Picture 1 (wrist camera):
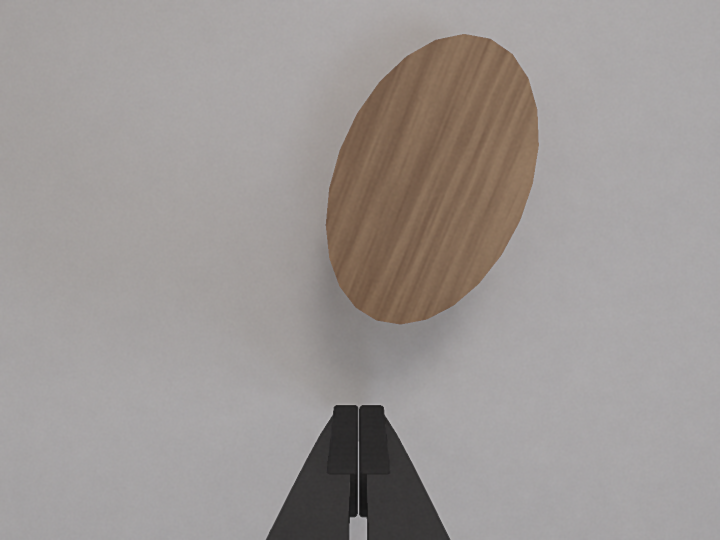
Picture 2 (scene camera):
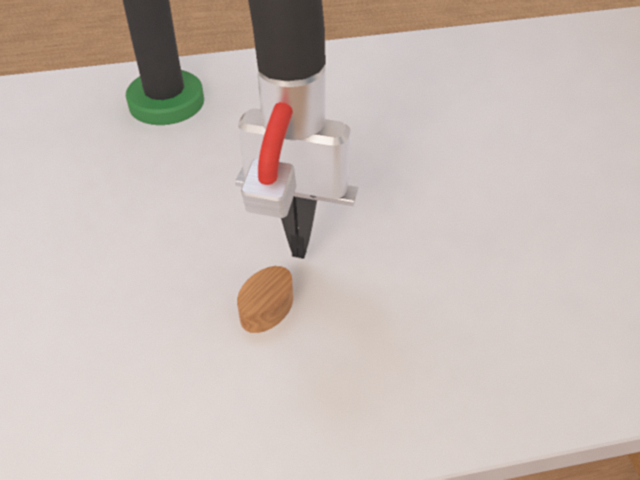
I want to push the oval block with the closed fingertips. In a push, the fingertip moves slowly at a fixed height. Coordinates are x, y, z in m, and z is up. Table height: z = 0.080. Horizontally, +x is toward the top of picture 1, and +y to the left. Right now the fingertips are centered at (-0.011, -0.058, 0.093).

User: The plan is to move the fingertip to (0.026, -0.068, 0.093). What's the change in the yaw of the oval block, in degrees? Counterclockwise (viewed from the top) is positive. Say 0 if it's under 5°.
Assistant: 0
